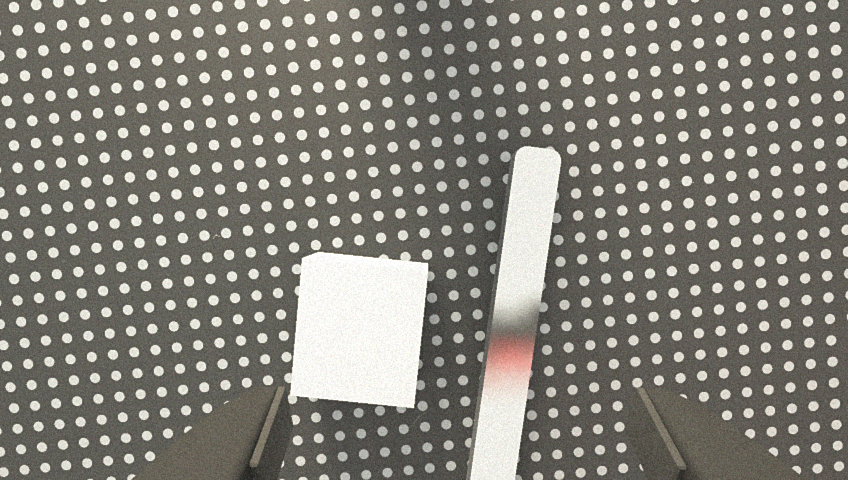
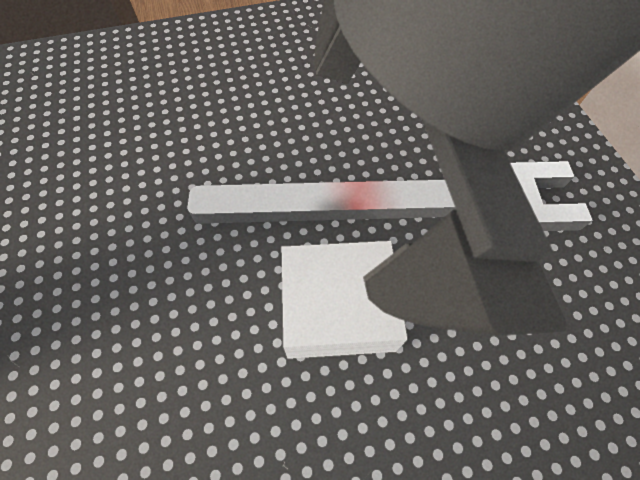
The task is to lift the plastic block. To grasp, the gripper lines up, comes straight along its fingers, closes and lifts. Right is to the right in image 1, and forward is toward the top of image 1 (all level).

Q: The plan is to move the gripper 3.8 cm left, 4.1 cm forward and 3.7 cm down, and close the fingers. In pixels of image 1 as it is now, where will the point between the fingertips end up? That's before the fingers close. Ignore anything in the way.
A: (350, 255)

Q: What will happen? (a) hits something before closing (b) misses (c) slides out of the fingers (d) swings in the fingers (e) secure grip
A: b

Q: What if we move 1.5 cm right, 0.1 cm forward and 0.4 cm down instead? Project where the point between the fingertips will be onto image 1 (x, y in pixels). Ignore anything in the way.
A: (508, 398)

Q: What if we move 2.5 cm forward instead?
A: (460, 321)

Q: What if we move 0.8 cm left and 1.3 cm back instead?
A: (431, 450)

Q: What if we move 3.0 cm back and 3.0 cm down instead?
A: (453, 453)
